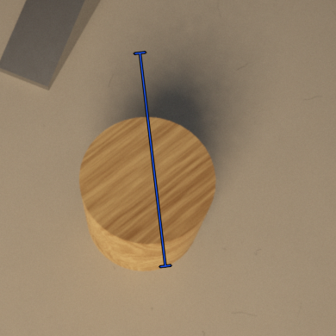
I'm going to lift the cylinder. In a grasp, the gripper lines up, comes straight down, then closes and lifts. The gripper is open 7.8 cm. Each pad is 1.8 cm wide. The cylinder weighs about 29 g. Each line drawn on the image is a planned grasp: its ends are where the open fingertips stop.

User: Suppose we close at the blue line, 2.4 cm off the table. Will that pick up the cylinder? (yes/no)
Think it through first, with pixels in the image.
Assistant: Open fingertips: (139, 52) and (165, 266)
Way in: clear.
The fingers overlap it by 1.3 cm from their tips.
Width at the pads: 4.0 cm
Once gripped, the pads press on it head-on.
Weight: about 29 g
Center of mass: (145, 198), 0.4 cm horizontally from the middle of where it's gripped
The pads can hold that.
Answer: yes
